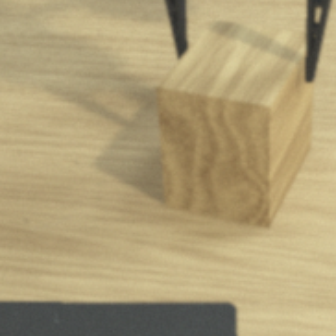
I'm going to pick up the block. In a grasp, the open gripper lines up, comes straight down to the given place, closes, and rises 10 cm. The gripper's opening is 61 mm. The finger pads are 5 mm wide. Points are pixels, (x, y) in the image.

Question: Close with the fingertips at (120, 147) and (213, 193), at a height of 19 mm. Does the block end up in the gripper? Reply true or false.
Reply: false
